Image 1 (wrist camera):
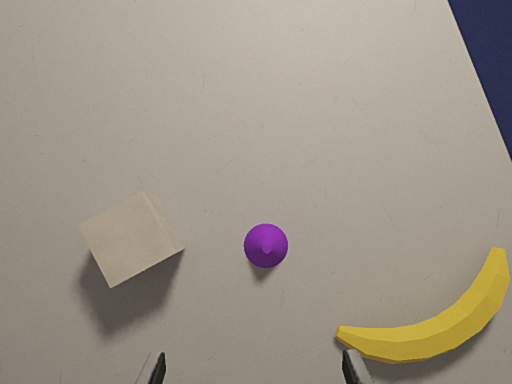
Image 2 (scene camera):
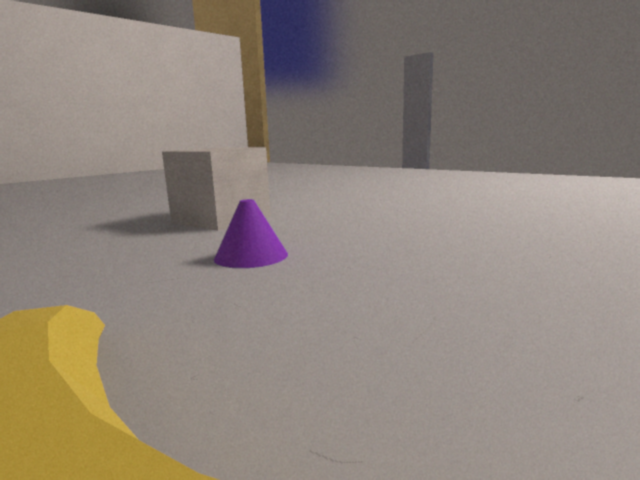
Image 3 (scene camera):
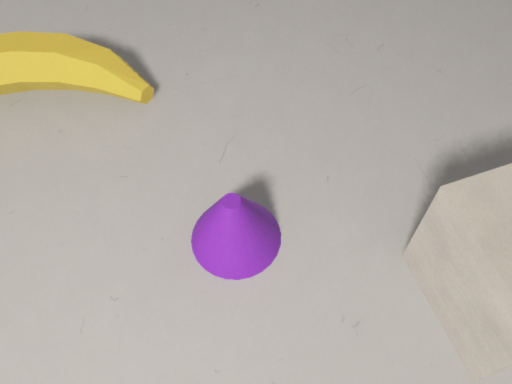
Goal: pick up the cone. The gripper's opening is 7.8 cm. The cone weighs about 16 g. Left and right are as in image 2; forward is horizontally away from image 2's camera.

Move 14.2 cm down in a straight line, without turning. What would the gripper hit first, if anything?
Nothing
